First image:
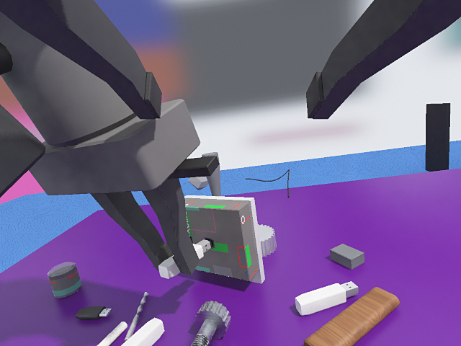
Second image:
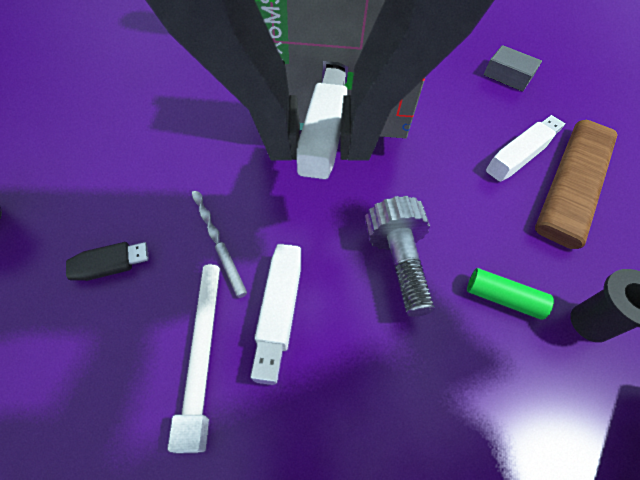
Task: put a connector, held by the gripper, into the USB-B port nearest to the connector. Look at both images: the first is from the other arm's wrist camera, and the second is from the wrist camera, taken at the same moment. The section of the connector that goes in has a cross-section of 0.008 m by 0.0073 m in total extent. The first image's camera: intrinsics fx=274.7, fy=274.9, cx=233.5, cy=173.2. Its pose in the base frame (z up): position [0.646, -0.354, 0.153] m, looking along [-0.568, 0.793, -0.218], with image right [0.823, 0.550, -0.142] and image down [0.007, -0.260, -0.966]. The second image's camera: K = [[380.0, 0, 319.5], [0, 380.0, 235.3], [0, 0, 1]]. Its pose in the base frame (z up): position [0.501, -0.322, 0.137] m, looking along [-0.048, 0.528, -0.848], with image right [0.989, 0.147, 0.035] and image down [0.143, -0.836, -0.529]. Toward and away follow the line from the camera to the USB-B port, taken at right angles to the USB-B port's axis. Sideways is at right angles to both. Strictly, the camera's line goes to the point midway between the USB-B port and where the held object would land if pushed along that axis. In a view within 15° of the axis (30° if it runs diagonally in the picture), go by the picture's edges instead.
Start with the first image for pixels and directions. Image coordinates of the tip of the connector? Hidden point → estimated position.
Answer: [207, 244]

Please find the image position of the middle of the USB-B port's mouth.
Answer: [209, 243]

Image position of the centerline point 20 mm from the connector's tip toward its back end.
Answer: [191, 254]

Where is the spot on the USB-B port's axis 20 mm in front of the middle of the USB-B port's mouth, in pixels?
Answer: [196, 254]

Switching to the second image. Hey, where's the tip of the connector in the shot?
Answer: [335, 78]

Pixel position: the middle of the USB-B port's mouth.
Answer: [335, 74]

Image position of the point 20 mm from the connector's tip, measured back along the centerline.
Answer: [327, 109]

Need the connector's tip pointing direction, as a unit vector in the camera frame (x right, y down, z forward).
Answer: [0.17, -0.80, 0.57]

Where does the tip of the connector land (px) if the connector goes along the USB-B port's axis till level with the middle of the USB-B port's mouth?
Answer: [336, 71]

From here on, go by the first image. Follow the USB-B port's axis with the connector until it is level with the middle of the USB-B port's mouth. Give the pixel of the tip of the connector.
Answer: [210, 242]

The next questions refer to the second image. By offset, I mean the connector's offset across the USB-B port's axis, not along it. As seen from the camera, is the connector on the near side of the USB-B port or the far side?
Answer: near

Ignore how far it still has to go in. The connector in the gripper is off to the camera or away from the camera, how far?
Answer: To the camera, 1.1 mm.

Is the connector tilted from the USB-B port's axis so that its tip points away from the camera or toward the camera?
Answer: Away

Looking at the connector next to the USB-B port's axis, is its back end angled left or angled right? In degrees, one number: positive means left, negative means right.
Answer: 5

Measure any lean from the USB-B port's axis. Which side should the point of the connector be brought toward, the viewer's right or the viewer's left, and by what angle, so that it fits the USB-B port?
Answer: The viewer's left, 5°

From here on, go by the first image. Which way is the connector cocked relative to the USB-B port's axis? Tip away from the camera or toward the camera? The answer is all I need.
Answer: Toward

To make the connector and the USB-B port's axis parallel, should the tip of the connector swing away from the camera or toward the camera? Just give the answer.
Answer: Away
